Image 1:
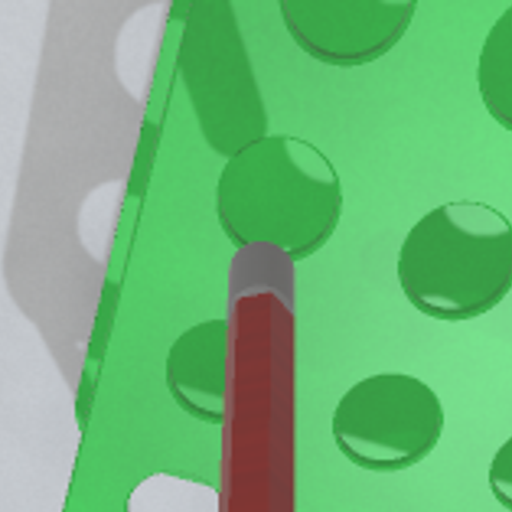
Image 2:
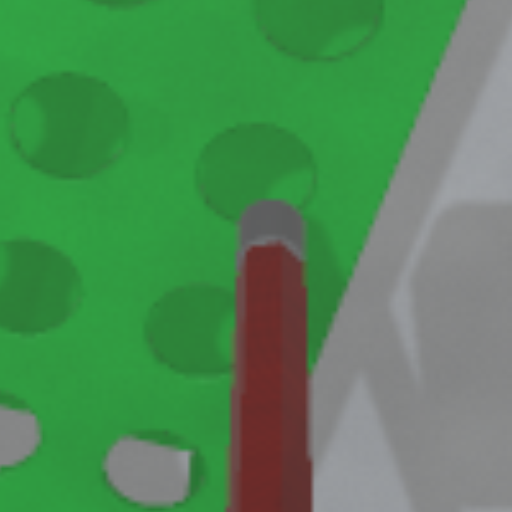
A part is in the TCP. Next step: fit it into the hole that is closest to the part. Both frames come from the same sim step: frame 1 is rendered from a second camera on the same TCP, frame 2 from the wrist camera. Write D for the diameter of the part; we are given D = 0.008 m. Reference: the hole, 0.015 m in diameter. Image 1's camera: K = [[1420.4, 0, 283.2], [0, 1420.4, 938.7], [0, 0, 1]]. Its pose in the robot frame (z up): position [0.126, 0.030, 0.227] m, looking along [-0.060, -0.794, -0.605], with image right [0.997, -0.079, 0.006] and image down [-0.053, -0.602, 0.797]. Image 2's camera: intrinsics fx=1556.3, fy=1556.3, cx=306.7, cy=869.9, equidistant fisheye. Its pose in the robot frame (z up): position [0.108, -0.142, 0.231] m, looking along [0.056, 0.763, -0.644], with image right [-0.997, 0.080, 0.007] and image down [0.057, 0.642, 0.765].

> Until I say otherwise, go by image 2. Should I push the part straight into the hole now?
Yes. It's lined up and straight, so slide it straight in.
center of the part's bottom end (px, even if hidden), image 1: x=261, y=269
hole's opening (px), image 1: x=278, y=201
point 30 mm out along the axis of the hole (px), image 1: x=279, y=327
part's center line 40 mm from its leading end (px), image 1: x=257, y=465
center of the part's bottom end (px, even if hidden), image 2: x=271, y=224
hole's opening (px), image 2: x=256, y=179
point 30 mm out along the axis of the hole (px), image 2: x=251, y=285
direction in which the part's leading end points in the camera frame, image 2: [-0.01, -0.77, 0.64]
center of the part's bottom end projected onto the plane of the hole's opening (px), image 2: x=272, y=173
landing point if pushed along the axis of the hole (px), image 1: x=262, y=208
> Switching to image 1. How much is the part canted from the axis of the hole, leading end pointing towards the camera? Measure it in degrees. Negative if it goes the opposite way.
0
